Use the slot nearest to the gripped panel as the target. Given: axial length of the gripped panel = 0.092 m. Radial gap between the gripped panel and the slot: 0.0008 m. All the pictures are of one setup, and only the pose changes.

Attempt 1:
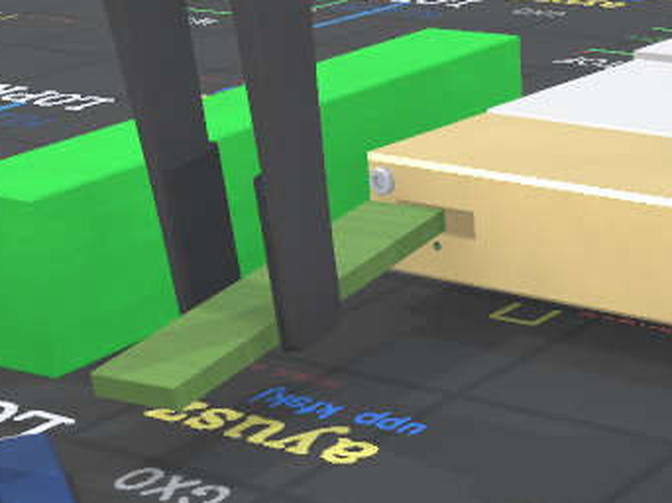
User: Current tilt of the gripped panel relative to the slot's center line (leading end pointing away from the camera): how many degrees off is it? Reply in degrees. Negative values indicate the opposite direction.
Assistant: 3.4

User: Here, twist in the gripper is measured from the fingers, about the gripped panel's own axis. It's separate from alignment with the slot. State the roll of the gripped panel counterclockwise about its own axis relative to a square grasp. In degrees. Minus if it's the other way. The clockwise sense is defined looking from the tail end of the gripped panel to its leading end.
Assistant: 0.0

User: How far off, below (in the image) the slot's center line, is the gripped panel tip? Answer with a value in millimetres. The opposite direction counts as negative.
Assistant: -3.3

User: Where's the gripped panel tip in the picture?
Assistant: (407, 214)

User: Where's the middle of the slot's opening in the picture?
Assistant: (435, 219)

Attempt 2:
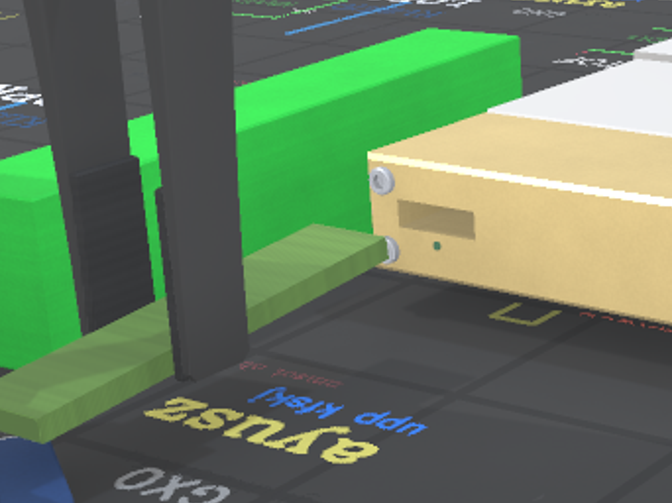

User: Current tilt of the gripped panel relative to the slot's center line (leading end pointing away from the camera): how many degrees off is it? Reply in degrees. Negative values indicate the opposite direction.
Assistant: -2.2

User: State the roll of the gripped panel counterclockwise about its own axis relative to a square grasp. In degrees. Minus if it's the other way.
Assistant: 0.0

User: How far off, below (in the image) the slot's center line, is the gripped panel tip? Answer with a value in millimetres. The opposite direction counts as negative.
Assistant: -2.4

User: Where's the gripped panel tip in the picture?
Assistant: (351, 240)

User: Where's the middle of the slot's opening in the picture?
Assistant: (435, 219)

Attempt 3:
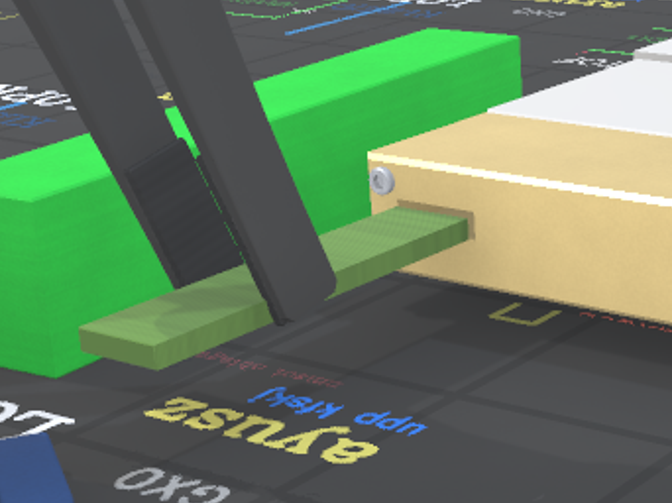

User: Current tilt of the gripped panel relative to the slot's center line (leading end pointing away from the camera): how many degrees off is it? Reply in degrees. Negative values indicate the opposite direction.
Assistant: 0.3

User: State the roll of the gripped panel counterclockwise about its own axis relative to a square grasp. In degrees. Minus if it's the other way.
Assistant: -14.8

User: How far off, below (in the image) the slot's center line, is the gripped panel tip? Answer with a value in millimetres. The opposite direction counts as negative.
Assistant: 0.4

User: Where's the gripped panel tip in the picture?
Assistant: (432, 222)

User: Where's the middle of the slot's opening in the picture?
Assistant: (435, 219)
